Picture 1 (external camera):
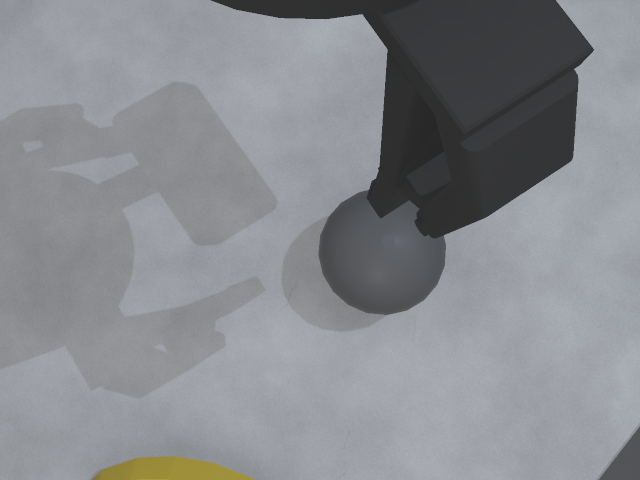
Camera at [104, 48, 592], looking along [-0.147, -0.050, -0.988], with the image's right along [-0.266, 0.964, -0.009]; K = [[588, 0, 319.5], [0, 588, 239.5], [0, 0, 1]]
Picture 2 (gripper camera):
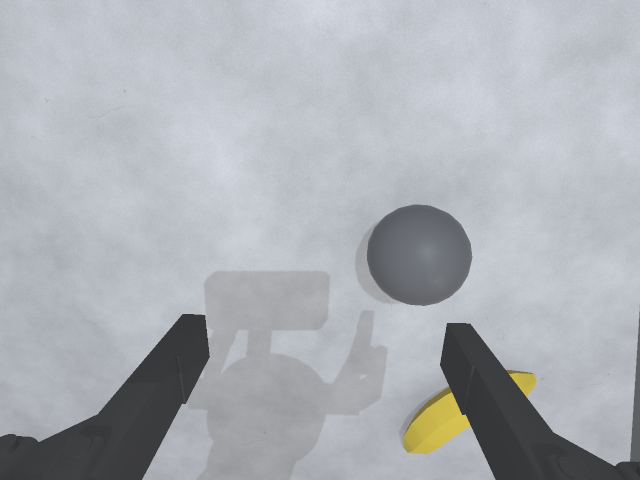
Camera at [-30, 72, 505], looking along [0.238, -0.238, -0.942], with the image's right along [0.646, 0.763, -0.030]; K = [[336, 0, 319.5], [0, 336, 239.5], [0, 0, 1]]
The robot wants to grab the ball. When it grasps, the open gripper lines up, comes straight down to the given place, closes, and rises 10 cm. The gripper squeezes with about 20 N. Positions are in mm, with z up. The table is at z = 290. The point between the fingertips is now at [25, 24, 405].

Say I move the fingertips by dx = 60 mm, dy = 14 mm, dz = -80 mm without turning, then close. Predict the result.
A finger catches its edge, and pushes it aside.
